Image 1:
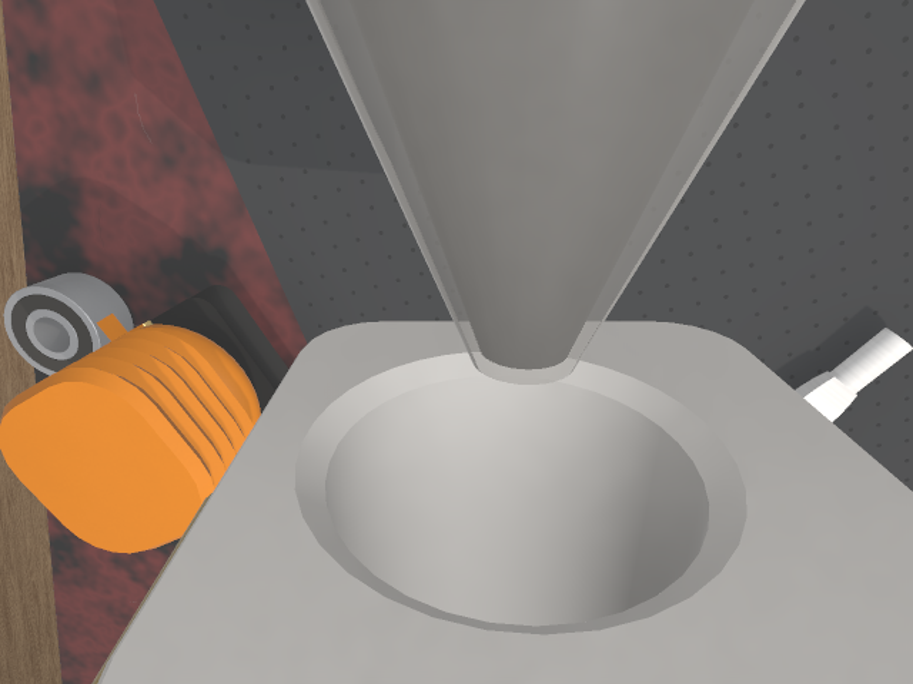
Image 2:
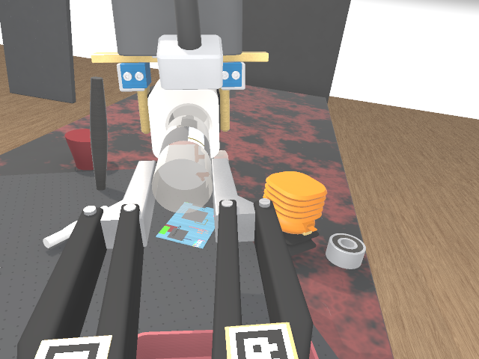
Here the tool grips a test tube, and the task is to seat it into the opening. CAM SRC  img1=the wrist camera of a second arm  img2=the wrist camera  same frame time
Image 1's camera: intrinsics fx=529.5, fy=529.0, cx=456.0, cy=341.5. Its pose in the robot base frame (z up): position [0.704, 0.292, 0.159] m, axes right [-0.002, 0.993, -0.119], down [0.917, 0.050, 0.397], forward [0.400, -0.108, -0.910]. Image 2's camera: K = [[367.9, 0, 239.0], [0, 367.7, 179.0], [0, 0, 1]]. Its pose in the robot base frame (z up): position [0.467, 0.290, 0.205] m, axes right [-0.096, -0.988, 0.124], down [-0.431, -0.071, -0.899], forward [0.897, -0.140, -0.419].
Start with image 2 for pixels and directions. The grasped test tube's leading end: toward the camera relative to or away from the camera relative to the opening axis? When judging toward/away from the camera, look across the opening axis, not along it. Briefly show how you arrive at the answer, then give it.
Image 2: leading end at [188, 125], opening at [189, 126]
Image 1: leading end at [523, 359], opening at [512, 441]
Let g be the gap along the axis, d the offset away from image 2's camera, and s the offset to the right in image 2
s ≈ -0.5 mm
In image 2 it looks -0.7 mm out along the axis: 0.28 g + 0.96 d = -0.7
In image 1 it looks 5.5 mm out along the axis: 0.82 g + 0.57 d + 0.01 s = 5.5
Solving: g = 9.1 mm, d = -3.4 mm
Answer: Toward
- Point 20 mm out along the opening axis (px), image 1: [525, 187]
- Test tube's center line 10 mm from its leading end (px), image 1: [531, 210]
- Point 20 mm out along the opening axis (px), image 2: [188, 134]
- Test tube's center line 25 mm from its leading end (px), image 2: [187, 136]
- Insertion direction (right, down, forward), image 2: [-0.10, -0.42, 0.90]
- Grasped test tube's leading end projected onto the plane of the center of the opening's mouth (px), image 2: [188, 121]
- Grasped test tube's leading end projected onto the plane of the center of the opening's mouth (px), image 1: [516, 468]
